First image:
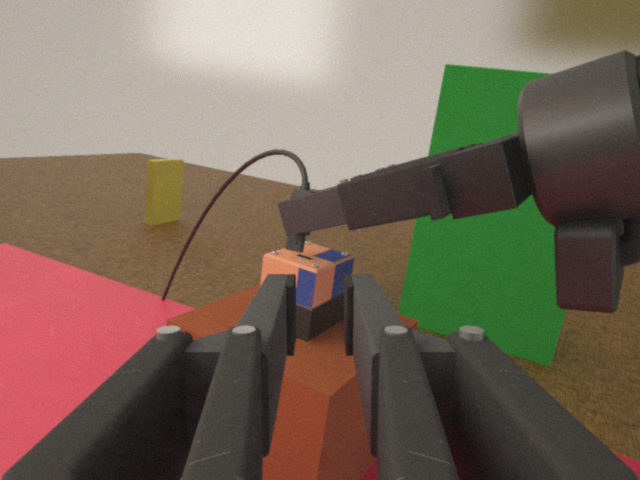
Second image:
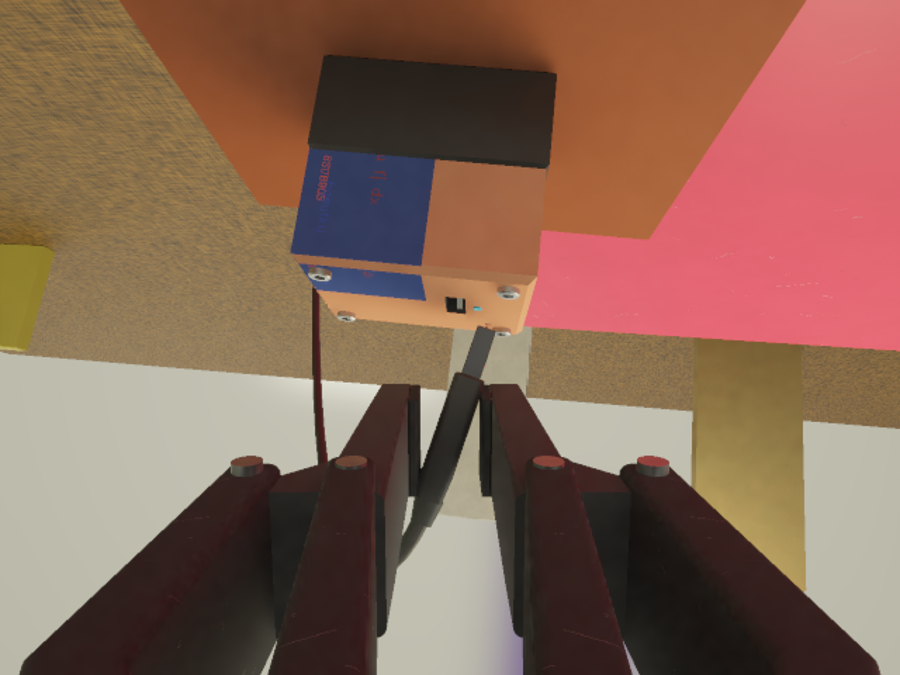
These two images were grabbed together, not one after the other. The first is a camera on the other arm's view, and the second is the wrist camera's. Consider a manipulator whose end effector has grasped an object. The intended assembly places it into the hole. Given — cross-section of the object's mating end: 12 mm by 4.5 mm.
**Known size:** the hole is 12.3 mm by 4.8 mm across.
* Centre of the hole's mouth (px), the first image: (304, 257)
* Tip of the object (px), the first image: (294, 251)
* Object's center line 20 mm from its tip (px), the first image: (299, 221)
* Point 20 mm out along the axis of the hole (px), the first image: (308, 228)
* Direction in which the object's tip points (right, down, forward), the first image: [-0.17, 0.98, 0.03]
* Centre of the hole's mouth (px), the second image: (455, 305)
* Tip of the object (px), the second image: (486, 332)
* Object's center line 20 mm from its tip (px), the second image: (459, 411)
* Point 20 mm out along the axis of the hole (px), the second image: (446, 388)
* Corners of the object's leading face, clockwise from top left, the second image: (477, 324), (496, 330), (493, 339), (476, 333)
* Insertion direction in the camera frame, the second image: [0.11, -0.96, 0.25]
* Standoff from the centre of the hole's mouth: 4.6 mm
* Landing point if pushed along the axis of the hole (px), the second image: (488, 314)
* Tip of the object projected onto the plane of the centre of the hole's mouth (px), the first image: (293, 257)
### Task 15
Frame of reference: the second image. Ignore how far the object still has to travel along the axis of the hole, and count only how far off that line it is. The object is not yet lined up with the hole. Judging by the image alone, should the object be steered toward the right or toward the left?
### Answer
Toward the left
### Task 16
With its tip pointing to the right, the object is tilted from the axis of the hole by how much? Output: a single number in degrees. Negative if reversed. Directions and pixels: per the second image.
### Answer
13
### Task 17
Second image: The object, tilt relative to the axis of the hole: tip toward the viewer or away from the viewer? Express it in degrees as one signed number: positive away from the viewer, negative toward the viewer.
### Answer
-5
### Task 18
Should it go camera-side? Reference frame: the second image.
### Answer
Yes.
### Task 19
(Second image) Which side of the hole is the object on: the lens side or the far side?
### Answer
the far side
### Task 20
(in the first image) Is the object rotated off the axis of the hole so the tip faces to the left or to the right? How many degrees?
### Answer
3° left
